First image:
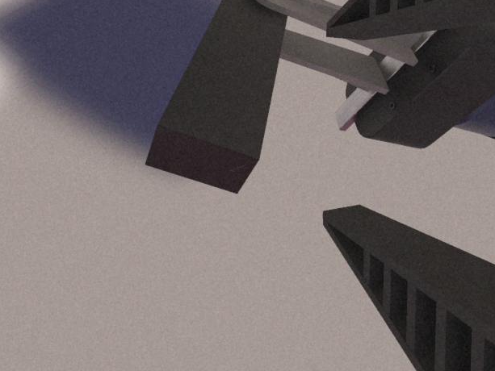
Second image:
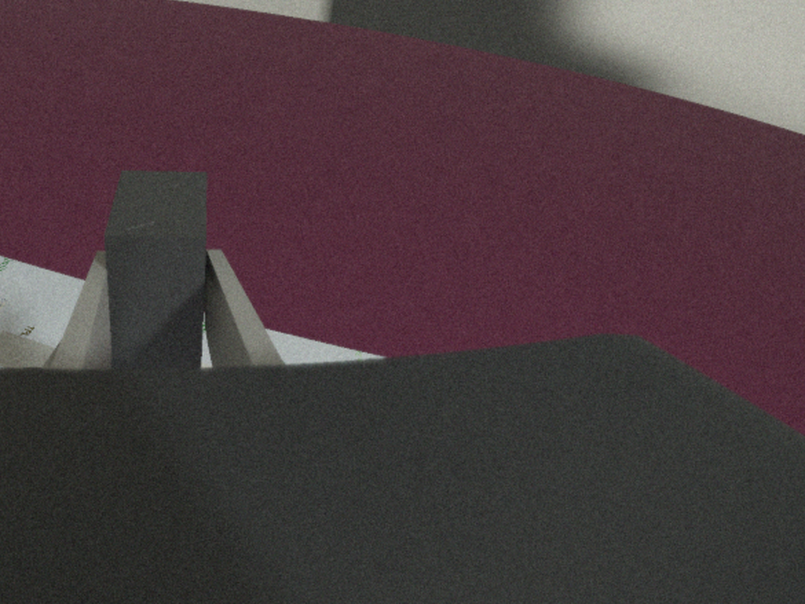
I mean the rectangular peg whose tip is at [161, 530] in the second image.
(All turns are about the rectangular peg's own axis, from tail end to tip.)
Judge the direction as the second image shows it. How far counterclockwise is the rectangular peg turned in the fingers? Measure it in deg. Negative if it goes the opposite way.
-5
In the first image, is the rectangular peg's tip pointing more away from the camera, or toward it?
Toward
